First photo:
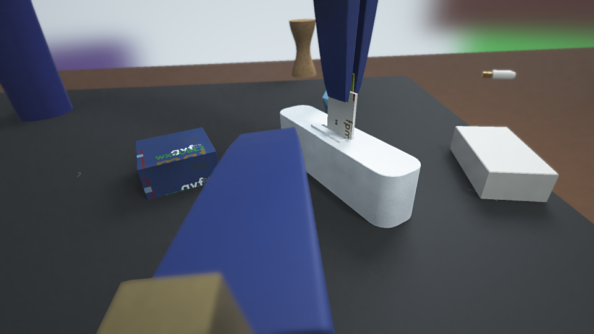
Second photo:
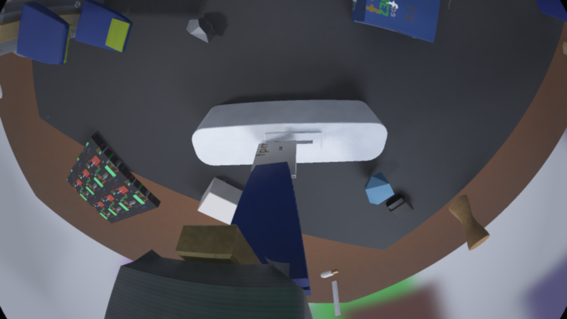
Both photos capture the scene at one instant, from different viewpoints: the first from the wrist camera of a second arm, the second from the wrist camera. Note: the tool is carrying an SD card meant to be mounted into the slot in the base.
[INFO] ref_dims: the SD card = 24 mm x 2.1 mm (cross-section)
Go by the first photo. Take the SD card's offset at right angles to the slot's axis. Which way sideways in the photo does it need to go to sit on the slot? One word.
left
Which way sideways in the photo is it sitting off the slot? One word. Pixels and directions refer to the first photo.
right
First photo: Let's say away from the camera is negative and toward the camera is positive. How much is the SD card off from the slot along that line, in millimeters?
+8.3 mm
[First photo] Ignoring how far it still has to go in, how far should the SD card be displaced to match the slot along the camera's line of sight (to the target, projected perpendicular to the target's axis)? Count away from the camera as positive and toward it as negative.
+8.3 mm
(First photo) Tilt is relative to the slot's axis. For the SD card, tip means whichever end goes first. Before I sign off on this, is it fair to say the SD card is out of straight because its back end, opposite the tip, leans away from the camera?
No
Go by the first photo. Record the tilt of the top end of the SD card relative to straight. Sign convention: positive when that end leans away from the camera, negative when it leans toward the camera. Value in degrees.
-3°
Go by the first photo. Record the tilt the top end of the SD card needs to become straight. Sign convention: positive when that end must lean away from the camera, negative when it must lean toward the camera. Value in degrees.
3°
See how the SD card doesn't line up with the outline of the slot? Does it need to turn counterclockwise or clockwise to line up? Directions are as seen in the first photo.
clockwise
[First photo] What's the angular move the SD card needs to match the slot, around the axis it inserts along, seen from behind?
6 degrees clockwise
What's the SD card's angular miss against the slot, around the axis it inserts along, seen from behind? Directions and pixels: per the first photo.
6 degrees counterclockwise
